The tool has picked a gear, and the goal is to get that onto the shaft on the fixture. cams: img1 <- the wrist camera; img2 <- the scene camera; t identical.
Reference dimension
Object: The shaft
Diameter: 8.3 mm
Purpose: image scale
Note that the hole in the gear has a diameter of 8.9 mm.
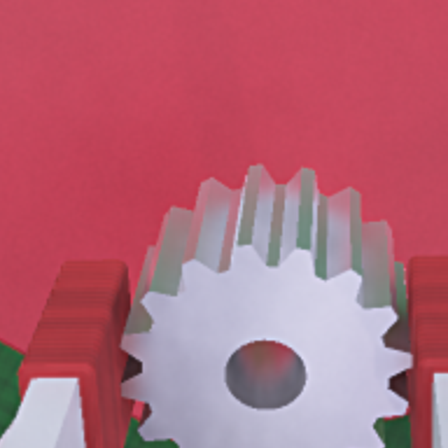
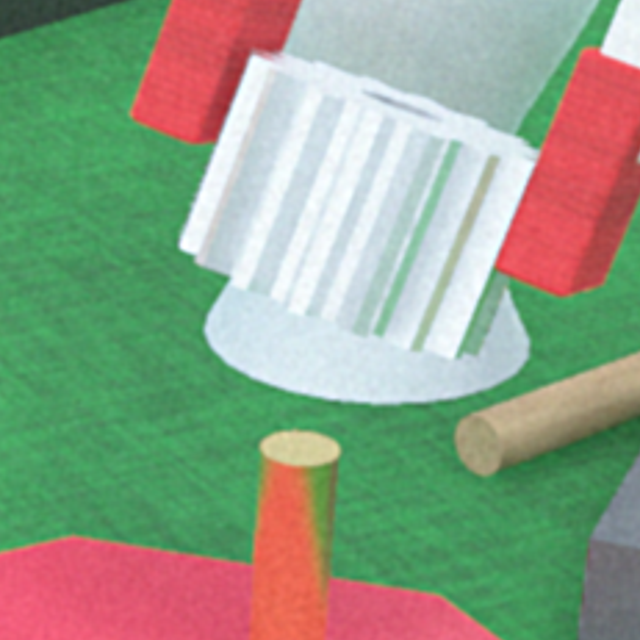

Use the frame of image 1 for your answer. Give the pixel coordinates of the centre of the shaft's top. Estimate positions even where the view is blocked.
[280, 292]

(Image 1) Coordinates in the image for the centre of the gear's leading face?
[274, 282]

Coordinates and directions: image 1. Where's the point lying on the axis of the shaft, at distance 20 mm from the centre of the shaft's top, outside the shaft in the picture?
[306, 325]

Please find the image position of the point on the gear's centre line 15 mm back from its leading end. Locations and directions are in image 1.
[268, 349]

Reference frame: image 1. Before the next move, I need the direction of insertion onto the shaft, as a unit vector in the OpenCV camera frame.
[-0.21, -0.06, 0.98]

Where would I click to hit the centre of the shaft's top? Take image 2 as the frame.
[300, 448]

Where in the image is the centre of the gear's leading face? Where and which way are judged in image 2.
[327, 295]

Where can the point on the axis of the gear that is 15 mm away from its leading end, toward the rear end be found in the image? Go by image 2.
[383, 156]

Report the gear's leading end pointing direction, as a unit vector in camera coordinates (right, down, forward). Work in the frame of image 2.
[-0.32, 0.91, 0.26]

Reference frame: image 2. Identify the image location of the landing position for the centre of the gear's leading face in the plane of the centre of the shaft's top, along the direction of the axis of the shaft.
[314, 477]

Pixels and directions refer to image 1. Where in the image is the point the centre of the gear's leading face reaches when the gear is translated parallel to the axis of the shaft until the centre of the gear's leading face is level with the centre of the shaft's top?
[251, 253]

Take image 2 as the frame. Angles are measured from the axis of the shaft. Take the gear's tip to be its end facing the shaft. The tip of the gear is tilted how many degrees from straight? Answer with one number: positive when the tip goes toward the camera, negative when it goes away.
+13°

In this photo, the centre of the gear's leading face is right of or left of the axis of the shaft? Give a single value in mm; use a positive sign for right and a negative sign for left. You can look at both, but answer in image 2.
+1.7

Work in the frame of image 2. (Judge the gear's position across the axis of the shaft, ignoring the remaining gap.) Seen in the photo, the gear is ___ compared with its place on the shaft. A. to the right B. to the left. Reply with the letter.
A

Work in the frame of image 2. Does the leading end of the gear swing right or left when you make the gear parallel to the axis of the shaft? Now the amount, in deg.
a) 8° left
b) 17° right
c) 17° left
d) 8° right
b

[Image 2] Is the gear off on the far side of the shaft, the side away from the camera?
No

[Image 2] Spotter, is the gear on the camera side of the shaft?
Yes

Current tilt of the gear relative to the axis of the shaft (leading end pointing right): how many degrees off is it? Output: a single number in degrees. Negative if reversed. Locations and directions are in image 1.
+11

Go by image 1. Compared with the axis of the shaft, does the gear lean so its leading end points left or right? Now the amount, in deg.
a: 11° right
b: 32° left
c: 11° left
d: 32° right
a

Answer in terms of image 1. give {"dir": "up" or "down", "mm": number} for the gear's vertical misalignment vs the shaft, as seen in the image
{"dir": "up", "mm": 5.6}

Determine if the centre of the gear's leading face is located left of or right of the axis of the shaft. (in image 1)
Left

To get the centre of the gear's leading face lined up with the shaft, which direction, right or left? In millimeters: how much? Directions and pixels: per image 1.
4.1 mm right
